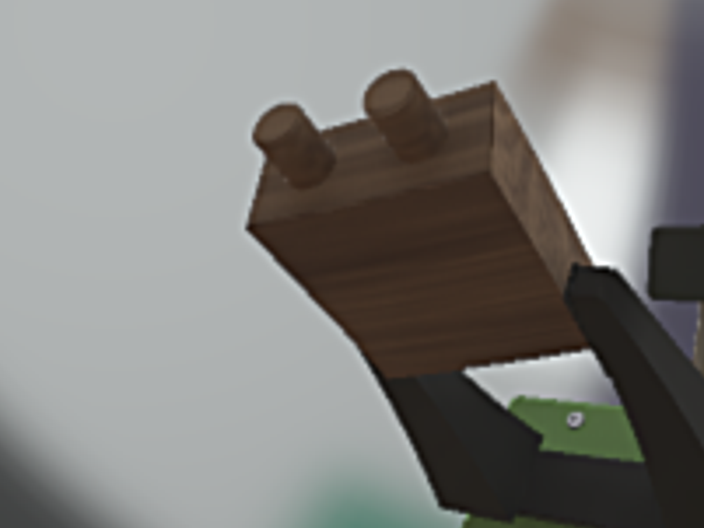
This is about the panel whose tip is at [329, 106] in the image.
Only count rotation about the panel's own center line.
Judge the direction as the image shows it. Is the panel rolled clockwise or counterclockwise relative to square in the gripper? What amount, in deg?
14° counterclockwise

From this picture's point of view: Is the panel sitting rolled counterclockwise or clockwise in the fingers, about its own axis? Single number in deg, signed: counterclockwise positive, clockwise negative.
14
